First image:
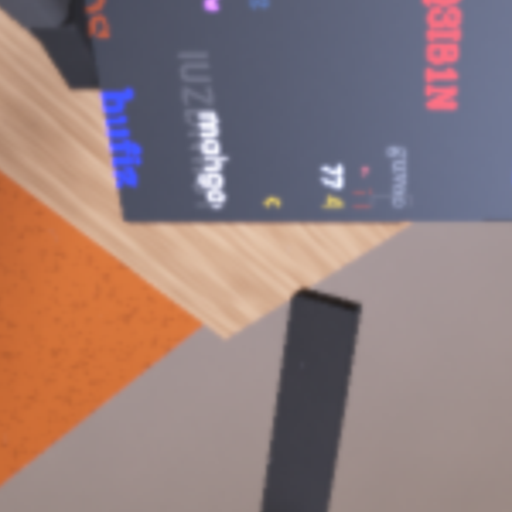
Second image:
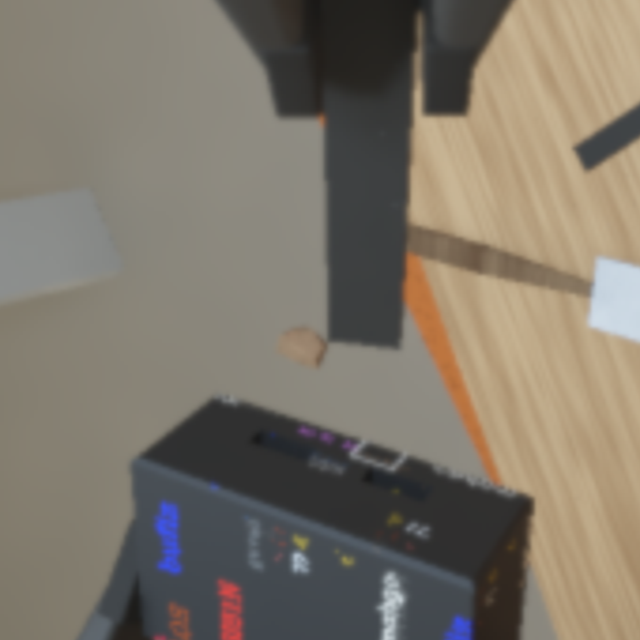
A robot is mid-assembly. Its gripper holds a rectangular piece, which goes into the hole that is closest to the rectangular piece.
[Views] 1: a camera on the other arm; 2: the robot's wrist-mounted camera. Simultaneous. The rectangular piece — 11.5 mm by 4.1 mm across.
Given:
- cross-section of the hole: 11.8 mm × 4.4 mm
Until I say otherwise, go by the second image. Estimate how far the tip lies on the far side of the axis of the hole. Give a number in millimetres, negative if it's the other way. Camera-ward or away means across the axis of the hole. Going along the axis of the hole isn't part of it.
2.8
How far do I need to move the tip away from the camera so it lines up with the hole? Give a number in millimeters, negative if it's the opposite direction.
-2.8
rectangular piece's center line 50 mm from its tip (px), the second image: (369, 82)
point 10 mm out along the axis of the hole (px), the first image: (284, 219)
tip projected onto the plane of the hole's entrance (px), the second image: (362, 472)
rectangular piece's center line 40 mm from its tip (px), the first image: (295, 502)
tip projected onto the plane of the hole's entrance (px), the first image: (323, 166)
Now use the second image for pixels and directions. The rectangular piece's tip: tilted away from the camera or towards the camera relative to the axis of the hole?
away
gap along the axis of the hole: 26.1 mm
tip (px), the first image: (327, 297)
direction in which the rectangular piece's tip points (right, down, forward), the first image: [0.15, -0.95, -0.28]
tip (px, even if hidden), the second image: (365, 337)
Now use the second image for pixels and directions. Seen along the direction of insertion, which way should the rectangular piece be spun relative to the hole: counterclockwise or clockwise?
It should be spun clockwise.
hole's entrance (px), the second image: (397, 483)
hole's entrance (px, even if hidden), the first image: (281, 165)
